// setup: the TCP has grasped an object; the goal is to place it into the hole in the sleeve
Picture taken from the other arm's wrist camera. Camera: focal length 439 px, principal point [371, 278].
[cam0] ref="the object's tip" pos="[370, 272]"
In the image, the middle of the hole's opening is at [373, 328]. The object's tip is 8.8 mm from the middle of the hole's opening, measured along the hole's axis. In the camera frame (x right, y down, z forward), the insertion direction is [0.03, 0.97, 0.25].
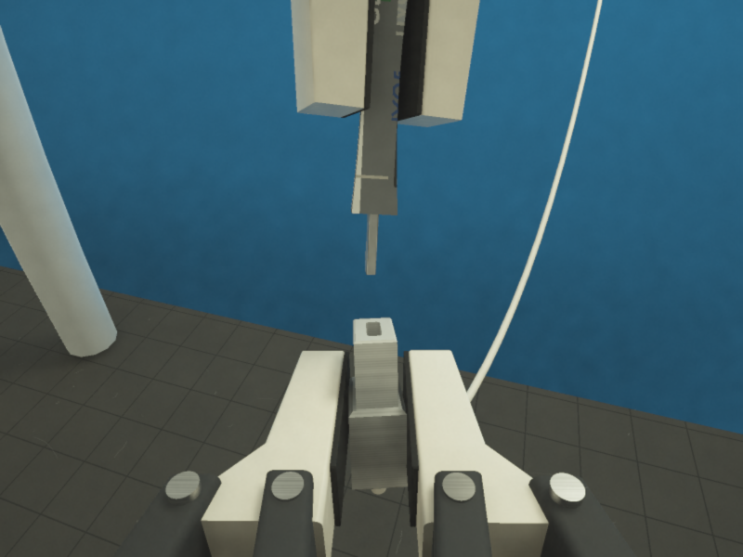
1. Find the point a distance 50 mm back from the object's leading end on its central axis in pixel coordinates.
[382, 22]

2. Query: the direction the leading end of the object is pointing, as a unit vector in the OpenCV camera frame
[-0.05, 0.98, 0.19]

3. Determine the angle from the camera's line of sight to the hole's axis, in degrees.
69°

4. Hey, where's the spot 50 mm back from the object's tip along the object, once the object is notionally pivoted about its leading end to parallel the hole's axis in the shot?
[362, 16]

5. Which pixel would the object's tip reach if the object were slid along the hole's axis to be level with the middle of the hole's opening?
[371, 310]

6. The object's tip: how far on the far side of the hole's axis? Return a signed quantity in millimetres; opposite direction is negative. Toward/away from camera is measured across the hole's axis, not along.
11

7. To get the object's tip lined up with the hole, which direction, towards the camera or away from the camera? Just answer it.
Towards

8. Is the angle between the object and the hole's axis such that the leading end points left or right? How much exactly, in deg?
Left, 5°

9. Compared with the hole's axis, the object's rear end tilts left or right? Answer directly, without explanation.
Right

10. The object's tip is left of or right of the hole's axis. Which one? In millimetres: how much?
0 mm

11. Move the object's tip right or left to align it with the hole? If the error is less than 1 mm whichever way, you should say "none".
none

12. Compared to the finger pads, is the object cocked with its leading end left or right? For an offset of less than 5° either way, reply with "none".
none

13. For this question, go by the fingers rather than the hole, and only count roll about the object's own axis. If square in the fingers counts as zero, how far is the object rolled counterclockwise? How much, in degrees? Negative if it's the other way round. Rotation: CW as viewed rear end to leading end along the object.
-18

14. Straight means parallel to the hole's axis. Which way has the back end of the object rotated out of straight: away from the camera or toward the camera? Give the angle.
Away from the camera, 3°

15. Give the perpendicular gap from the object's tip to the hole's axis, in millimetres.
11 mm
